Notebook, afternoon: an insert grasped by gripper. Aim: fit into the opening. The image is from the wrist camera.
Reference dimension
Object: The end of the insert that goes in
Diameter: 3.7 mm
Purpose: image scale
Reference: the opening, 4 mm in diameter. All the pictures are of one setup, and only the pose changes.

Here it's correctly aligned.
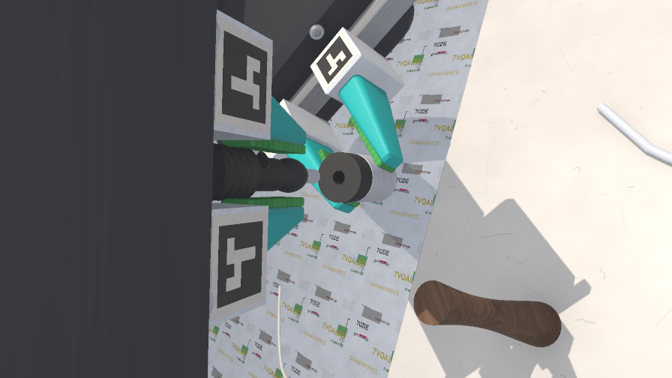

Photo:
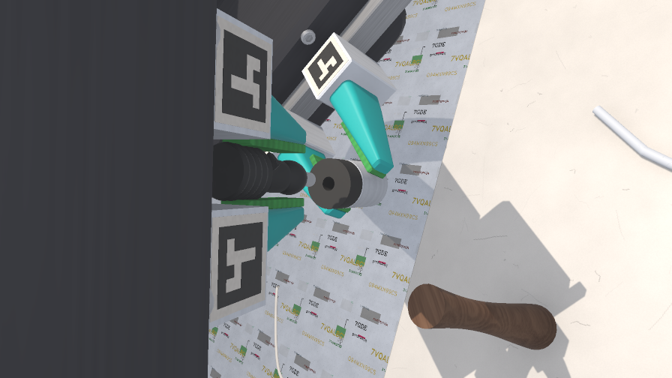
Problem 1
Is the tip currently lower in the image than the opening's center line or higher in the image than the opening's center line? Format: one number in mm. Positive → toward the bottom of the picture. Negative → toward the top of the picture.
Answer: -1.0
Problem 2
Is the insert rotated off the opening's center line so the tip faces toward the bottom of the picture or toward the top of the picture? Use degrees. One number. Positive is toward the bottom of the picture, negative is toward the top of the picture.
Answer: +2
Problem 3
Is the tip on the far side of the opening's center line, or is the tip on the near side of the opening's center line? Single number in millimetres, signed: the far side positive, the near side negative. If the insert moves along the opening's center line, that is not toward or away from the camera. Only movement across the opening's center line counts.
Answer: -0.9
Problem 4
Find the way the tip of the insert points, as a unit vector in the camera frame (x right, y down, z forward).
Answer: [0.40, 0.03, 0.92]

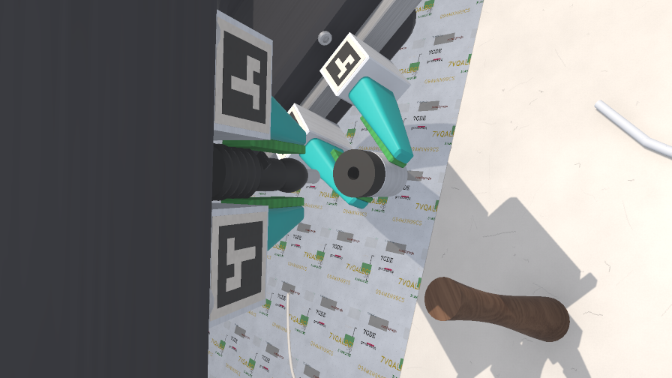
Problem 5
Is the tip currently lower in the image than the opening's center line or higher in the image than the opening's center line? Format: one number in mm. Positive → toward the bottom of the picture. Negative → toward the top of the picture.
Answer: +1.4
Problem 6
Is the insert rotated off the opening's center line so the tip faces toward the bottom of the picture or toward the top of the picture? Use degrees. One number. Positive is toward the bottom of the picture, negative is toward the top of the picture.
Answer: 0
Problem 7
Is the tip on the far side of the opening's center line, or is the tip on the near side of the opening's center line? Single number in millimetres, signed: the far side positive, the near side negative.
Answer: +0.1
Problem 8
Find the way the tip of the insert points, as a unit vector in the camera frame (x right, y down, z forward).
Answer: [0.52, 0.00, 0.85]

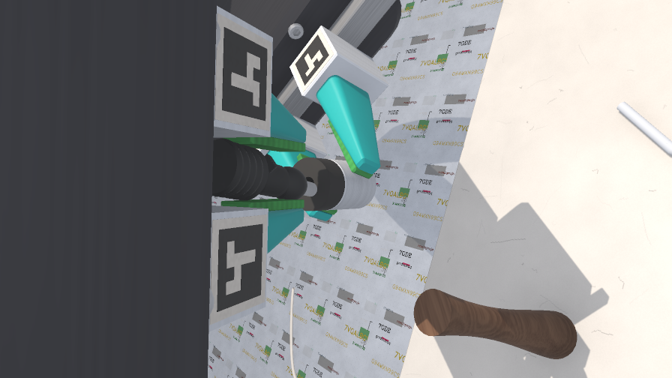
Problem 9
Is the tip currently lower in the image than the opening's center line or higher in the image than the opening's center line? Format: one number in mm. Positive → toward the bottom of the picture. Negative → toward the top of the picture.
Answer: +1.4
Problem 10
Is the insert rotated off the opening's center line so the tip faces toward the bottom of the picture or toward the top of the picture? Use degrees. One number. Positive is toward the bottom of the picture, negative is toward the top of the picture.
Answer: +7
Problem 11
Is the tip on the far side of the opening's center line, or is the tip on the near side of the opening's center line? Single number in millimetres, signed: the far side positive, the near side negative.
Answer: -2.2
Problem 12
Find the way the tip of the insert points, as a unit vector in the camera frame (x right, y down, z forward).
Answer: [0.45, 0.12, 0.89]

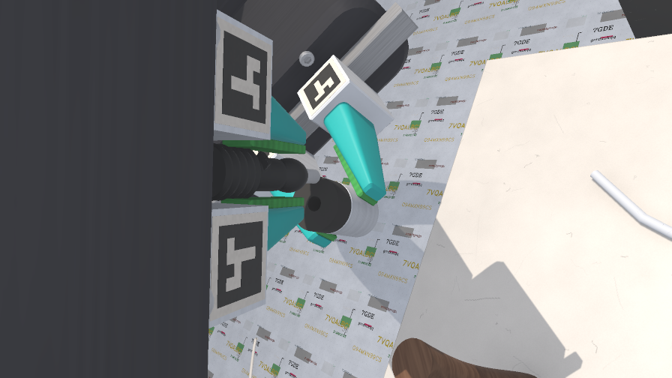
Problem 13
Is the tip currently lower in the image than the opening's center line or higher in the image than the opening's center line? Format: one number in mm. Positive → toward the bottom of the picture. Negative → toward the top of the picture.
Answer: -6.8
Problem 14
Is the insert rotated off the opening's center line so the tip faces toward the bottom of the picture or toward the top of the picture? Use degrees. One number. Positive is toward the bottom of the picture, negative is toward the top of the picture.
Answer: -8
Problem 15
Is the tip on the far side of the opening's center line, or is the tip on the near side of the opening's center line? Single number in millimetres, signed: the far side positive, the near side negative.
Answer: +1.9
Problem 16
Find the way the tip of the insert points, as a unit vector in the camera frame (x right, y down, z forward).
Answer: [0.52, 0.00, 0.85]

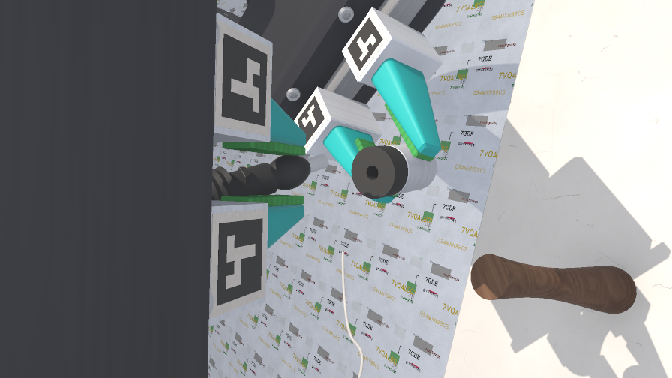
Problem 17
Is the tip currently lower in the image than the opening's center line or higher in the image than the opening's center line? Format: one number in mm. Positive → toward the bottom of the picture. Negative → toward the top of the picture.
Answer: -4.5
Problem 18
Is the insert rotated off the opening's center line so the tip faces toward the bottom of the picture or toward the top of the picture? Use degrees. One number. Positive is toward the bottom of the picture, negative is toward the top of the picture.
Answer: -9
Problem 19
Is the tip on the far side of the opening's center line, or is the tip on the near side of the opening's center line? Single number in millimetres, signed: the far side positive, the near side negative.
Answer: +3.9
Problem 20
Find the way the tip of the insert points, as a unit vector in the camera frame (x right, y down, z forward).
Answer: [0.77, -0.28, 0.58]

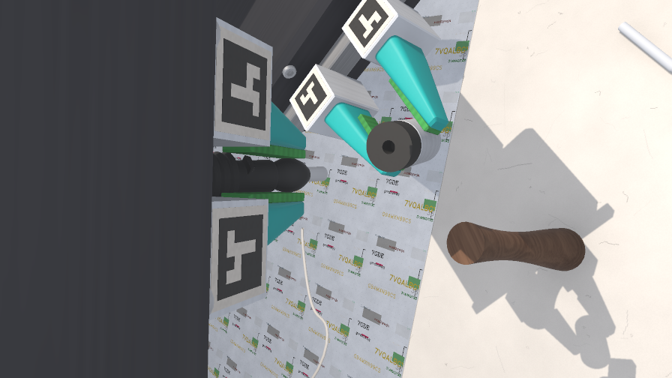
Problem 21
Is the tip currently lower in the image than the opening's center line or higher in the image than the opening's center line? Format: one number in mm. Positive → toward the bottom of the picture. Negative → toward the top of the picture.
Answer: +2.8
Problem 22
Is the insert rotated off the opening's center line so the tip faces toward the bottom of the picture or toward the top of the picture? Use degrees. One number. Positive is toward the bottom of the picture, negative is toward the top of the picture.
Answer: +9
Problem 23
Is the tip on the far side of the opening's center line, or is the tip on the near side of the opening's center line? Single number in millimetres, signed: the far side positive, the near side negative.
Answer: +9.1
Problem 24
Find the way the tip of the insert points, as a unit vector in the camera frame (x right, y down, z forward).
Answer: [0.74, -0.05, 0.67]

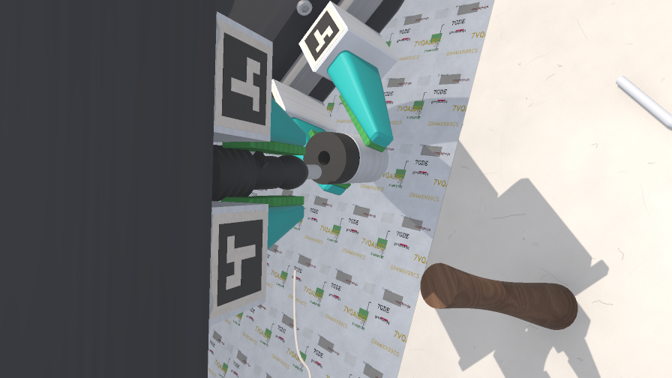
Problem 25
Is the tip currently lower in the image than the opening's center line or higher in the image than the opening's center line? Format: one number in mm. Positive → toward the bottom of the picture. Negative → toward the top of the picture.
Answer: +3.7
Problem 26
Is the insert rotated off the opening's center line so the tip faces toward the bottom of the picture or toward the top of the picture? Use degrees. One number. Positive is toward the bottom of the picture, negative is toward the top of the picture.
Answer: 0
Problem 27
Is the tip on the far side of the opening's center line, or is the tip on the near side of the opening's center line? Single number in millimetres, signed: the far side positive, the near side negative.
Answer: -1.6
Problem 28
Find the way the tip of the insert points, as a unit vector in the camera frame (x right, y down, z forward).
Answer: [0.56, -0.04, 0.83]
